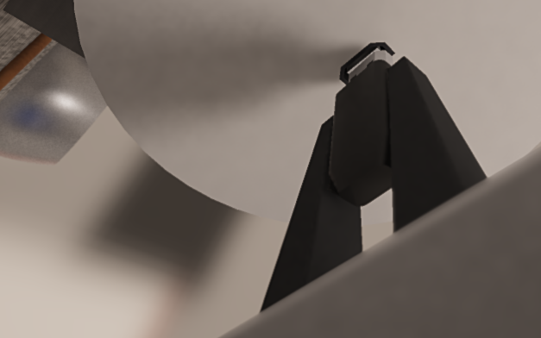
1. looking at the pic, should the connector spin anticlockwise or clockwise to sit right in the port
clockwise
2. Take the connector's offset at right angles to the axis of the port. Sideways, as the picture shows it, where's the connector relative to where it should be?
Too far right
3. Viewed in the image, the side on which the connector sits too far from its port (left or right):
Right
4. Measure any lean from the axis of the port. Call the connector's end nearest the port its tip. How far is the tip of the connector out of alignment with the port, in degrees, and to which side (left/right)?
5 degrees, right
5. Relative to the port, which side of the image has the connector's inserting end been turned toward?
Right
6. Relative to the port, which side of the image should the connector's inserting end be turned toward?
Left
